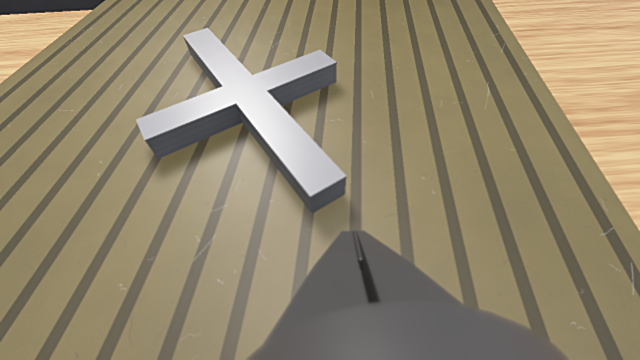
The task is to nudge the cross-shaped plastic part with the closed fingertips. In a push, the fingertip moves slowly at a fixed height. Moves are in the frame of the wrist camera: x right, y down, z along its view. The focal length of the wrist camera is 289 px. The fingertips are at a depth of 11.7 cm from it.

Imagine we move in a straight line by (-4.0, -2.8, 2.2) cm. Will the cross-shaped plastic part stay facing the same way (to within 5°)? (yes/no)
no
